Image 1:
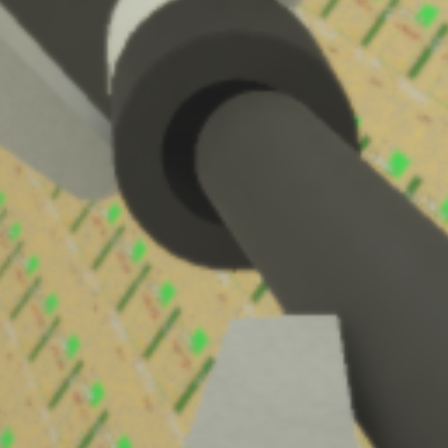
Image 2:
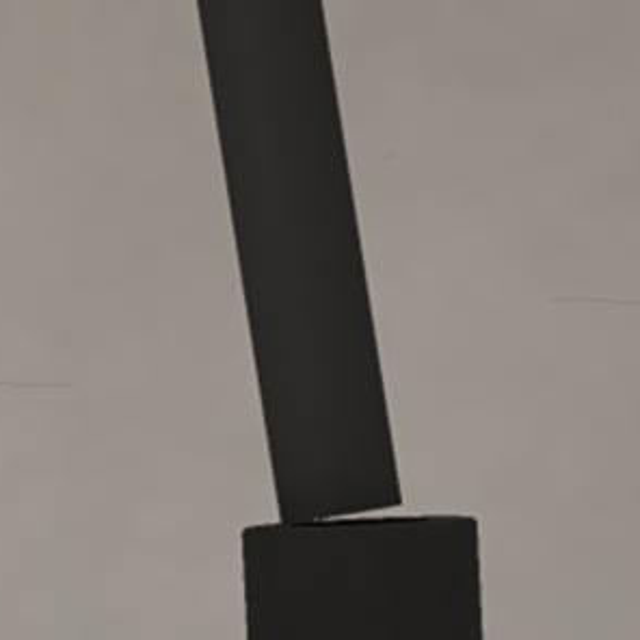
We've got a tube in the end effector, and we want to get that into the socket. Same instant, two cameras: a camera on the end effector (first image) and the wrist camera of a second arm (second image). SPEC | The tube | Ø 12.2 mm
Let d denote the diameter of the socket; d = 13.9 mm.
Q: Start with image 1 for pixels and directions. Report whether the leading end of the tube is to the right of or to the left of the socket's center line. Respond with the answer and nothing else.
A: right
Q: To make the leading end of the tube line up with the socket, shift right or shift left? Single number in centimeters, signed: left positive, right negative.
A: 0.20
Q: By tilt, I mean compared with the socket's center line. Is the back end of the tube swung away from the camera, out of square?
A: No
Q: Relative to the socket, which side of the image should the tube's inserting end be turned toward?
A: Right
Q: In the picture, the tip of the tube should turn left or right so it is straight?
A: right
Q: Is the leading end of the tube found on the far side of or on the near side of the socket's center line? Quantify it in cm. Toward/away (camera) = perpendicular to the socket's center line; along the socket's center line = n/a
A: far side, 0.07 cm
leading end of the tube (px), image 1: (261, 156)
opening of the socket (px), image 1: (237, 153)
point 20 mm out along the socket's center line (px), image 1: (256, 220)
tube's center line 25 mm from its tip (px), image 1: (317, 222)
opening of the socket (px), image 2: (357, 522)
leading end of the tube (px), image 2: (341, 514)
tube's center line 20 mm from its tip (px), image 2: (309, 314)
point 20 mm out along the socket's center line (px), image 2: (347, 317)
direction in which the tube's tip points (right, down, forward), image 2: [0.16, 0.99, 0.01]
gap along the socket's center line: 0.08 cm
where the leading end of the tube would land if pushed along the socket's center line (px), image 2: (341, 522)
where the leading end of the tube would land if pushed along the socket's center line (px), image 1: (260, 154)
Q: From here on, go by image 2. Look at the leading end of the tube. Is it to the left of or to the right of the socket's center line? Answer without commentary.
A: left
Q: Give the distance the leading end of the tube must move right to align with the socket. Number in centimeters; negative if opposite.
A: 0.16
